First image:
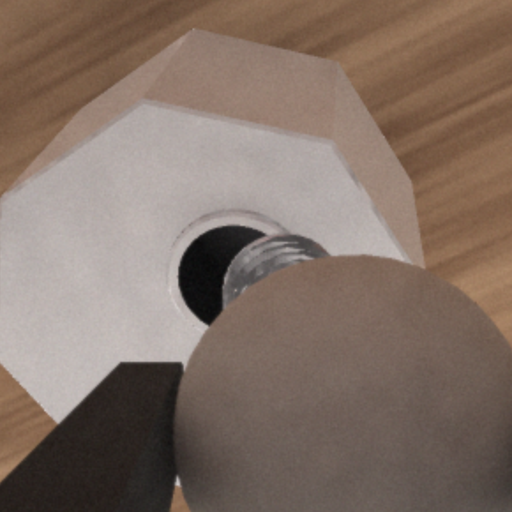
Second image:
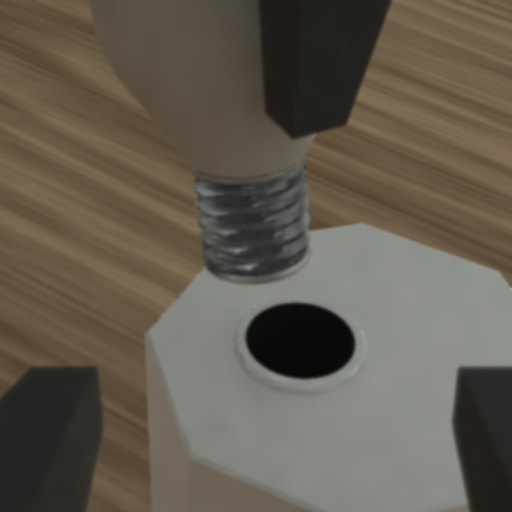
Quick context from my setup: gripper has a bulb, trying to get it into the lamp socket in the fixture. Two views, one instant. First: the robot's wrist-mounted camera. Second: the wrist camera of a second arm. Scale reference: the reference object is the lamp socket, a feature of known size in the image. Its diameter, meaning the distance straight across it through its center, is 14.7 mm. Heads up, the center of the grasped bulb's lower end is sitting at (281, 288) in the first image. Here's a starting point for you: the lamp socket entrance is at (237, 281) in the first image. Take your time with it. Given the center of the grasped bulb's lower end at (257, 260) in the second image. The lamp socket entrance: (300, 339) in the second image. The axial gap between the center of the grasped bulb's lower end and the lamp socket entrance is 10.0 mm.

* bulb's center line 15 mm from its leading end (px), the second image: (246, 145)
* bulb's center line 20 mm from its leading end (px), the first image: (321, 370)
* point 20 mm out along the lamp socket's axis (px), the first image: (218, 359)
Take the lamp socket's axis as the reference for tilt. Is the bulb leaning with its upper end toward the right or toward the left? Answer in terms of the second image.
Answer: Its upper end is leaning toward the left.
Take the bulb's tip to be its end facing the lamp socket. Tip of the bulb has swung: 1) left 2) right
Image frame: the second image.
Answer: 2
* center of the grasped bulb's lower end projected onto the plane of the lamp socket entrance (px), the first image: (286, 254)
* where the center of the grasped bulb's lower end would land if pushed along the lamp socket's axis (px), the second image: (253, 319)
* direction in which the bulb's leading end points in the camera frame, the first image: [-0.25, -0.51, 0.82]
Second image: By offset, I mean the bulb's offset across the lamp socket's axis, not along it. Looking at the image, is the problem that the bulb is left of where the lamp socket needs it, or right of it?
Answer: It's left of it.
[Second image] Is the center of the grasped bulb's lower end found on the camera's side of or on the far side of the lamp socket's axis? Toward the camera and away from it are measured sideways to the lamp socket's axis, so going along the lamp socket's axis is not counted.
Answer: far side
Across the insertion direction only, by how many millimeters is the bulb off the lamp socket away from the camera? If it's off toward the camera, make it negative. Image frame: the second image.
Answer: +3.0 mm
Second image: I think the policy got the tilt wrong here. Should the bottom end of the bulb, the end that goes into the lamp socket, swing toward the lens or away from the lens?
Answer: away
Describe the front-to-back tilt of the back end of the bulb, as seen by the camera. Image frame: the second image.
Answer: Leaning away from the camera
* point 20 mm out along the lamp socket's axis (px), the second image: (315, 215)
